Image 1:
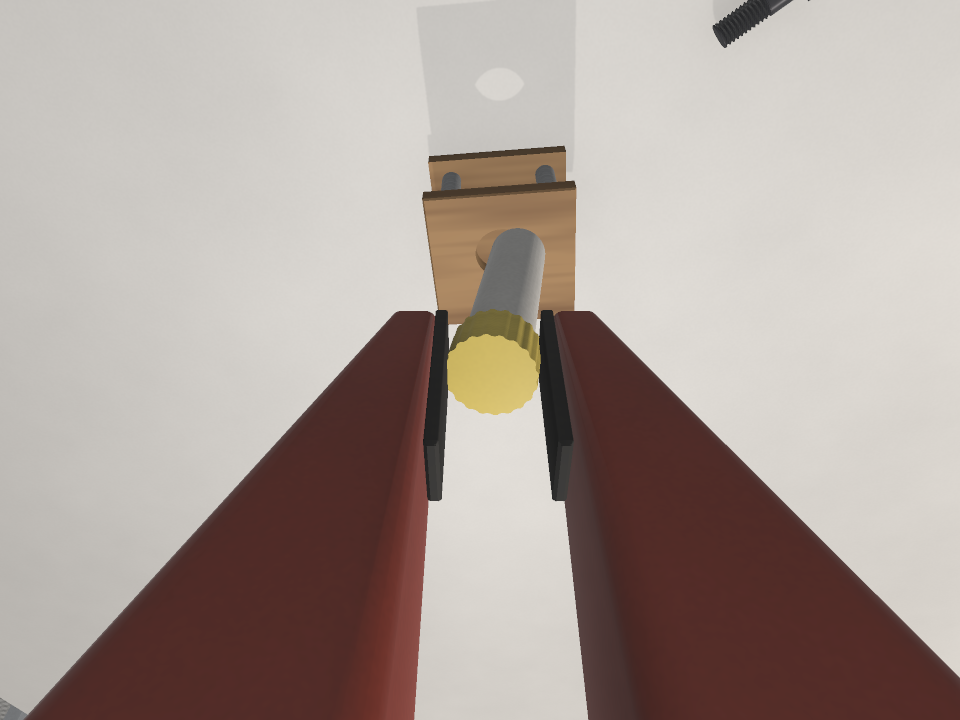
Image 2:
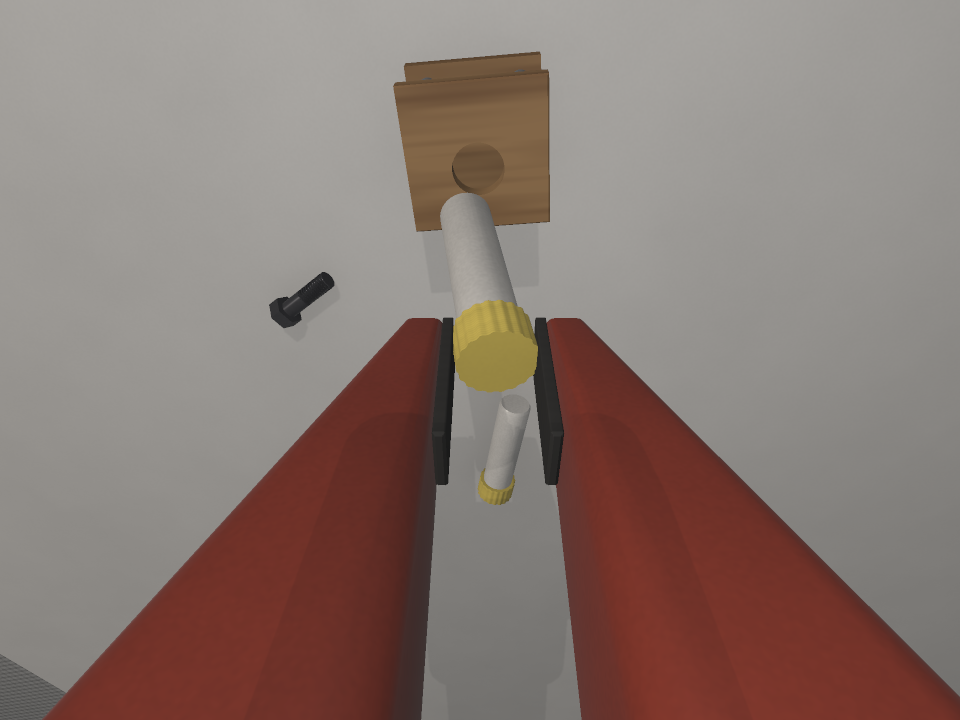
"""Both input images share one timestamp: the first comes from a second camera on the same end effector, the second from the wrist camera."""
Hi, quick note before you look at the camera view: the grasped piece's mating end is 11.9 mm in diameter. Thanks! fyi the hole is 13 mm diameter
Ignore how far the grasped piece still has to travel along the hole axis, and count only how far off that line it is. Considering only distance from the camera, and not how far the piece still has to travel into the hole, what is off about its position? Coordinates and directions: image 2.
It is too far from the camera

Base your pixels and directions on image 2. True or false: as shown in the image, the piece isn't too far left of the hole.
False

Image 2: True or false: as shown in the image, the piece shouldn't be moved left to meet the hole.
True

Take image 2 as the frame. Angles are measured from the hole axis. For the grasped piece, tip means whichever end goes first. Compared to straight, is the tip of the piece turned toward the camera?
Yes

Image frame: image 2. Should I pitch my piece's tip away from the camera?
Yes.

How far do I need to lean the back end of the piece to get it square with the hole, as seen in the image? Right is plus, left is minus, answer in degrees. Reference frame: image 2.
-8°

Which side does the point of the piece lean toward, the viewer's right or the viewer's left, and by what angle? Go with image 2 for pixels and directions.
The viewer's left, 8°
